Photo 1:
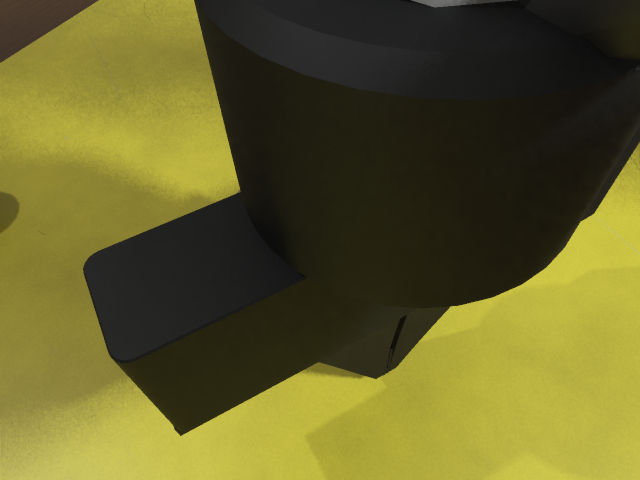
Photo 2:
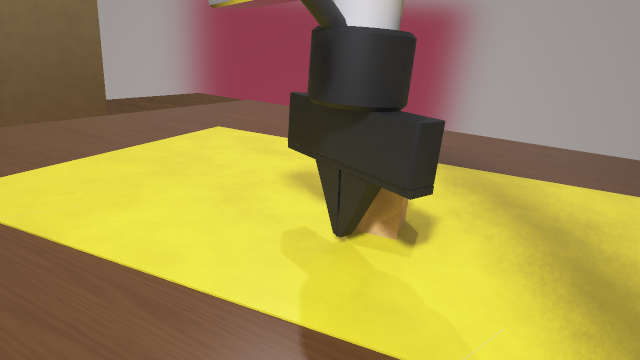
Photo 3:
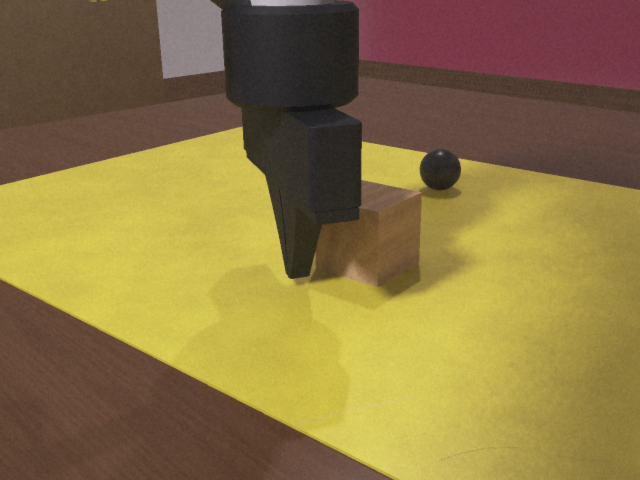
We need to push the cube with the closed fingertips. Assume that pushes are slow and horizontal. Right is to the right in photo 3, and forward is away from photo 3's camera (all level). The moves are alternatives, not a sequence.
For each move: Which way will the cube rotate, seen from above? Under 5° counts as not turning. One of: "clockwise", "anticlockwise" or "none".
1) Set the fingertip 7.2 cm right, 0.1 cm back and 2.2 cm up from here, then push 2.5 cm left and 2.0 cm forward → none
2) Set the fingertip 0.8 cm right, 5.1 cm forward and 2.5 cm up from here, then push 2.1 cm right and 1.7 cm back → none
